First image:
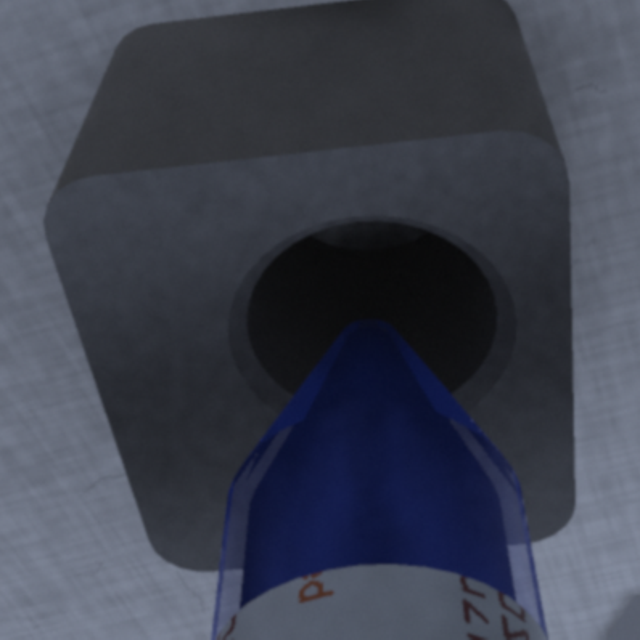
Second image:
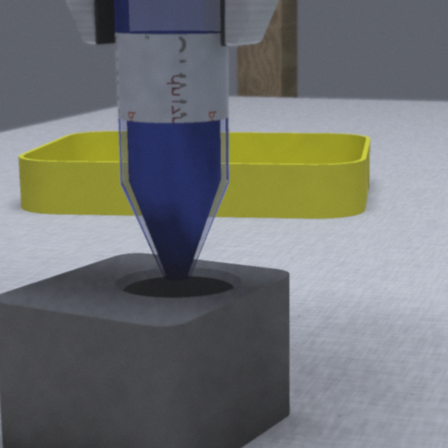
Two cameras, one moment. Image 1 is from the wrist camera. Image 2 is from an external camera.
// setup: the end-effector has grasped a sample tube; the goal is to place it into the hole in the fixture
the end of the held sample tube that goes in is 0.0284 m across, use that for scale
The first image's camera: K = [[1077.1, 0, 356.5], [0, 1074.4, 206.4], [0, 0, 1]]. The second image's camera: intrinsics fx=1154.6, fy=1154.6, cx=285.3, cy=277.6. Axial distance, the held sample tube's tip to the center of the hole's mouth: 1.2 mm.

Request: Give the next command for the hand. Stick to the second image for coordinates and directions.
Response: It's lined up and straight, so slide it straight in.
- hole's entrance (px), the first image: [372, 335]
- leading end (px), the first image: [369, 342]
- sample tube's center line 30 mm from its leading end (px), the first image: [376, 553]
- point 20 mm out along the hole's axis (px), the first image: [376, 462]
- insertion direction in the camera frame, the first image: [-0.01, -0.54, 0.84]
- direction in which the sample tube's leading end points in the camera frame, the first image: [-0.01, -0.54, 0.84]
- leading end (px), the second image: [177, 277]
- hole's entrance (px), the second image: [178, 281]
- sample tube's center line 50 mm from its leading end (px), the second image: [172, 87]
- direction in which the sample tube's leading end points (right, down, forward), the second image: [0.00, 0.97, 0.24]
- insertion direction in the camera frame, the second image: [0.00, 0.97, 0.24]
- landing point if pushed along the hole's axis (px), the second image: [177, 281]
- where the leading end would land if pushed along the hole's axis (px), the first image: [369, 336]
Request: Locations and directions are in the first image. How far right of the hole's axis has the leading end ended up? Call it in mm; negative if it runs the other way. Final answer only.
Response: -0.4
